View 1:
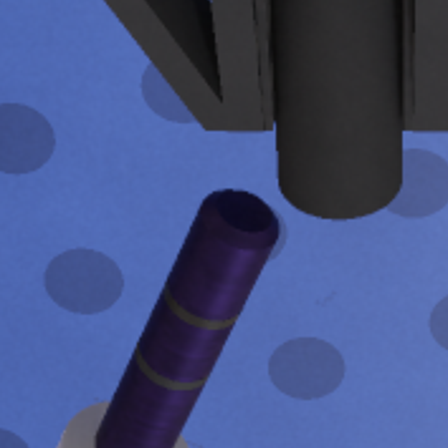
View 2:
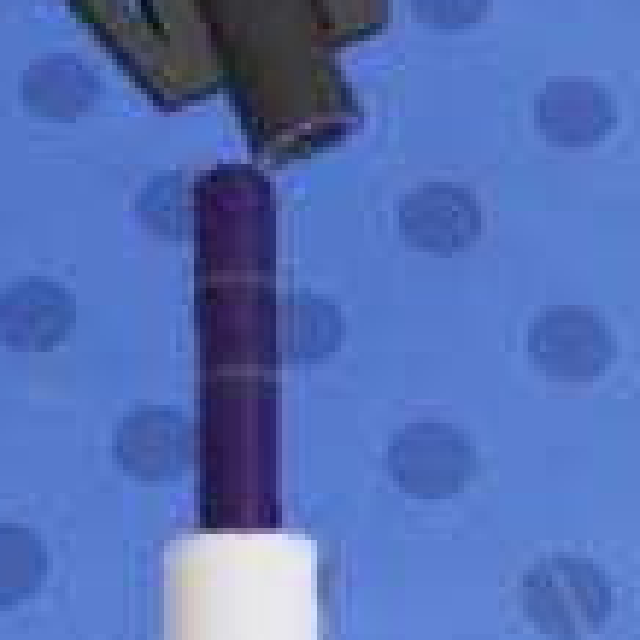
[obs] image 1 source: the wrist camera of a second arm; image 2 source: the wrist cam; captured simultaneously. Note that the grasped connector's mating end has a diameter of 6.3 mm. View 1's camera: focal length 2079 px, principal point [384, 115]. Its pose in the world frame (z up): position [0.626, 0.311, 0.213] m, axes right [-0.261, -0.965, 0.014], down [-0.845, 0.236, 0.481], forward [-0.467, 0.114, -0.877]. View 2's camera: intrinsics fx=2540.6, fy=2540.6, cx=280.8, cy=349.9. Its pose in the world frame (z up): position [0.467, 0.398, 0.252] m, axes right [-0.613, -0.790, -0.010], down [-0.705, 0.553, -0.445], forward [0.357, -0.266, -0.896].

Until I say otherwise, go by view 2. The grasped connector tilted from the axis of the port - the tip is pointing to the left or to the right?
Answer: Right
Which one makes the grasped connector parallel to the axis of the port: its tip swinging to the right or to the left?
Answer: Left
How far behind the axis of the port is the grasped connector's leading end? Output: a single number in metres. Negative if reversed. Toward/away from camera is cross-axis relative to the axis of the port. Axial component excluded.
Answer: -0.0038
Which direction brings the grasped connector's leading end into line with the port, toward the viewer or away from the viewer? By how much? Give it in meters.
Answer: 0.0038 m away
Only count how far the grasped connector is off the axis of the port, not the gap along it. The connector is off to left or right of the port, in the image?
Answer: Left
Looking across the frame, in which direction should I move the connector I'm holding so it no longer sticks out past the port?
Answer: To the right.
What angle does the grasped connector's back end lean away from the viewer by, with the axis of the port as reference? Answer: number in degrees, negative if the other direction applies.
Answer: -4
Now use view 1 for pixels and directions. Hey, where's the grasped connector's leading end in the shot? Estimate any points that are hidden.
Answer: [244, 210]
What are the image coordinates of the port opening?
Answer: [340, 178]
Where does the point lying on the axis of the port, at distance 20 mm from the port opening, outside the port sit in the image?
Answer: [343, 360]
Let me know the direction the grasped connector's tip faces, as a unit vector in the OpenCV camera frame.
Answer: [0.37, -0.71, -0.60]
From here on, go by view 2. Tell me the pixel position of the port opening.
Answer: [310, 141]
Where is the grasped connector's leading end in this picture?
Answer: [233, 173]
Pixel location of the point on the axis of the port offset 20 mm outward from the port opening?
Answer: [408, 363]
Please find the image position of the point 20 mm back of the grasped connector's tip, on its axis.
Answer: [237, 419]
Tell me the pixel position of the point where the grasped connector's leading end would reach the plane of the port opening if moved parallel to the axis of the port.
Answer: [228, 161]
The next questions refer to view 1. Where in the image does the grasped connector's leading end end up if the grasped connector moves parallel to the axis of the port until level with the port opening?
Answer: [243, 200]
